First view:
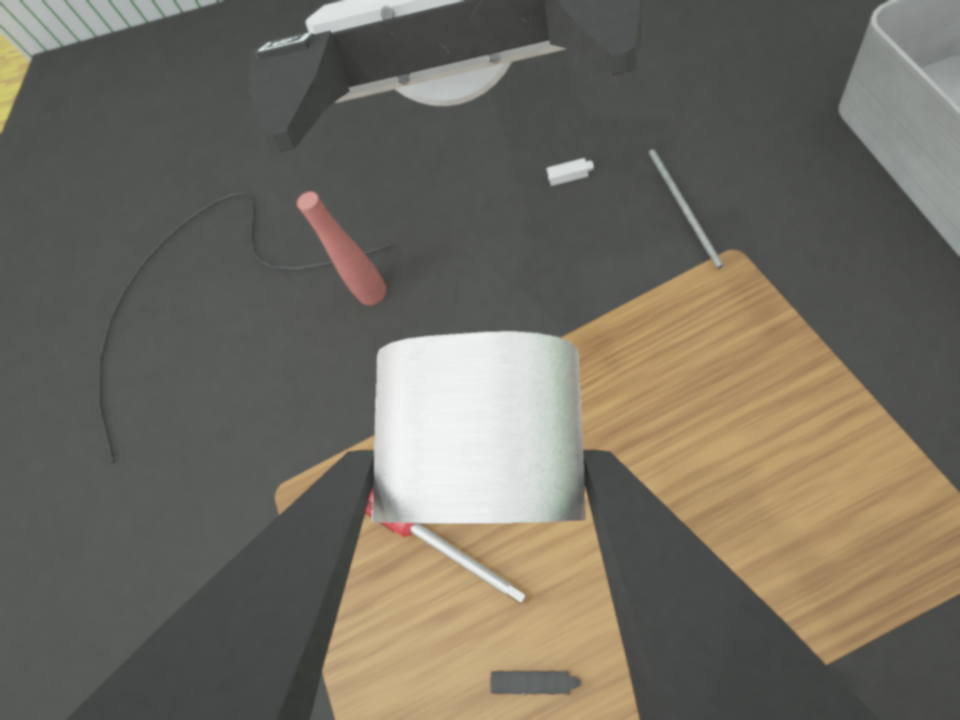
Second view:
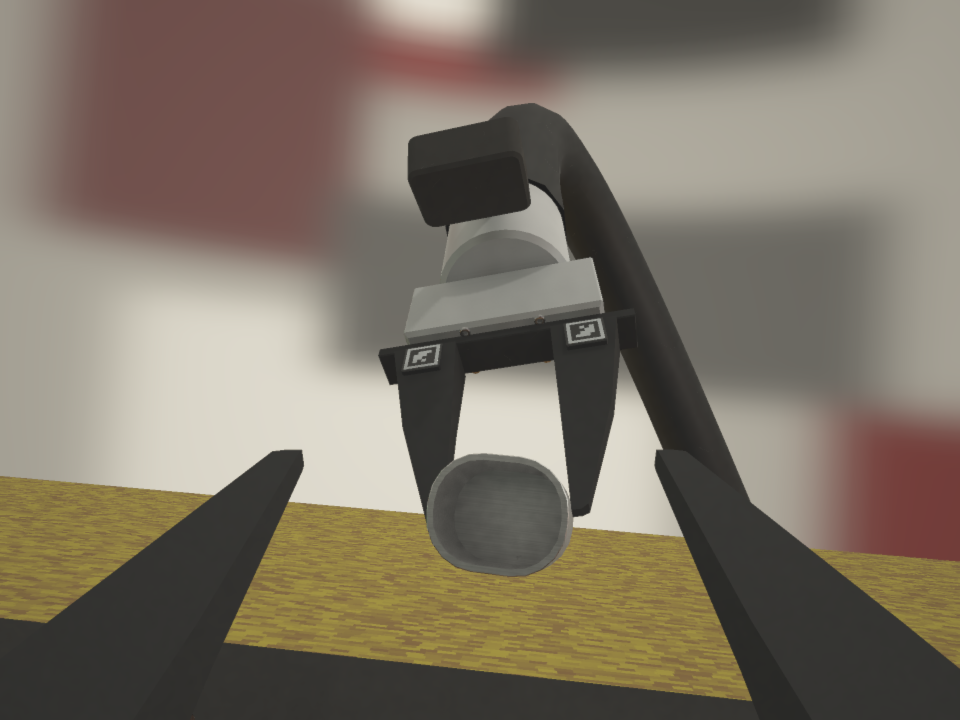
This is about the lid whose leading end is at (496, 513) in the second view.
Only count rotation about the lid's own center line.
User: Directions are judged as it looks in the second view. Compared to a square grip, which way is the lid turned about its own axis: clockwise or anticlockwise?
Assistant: clockwise
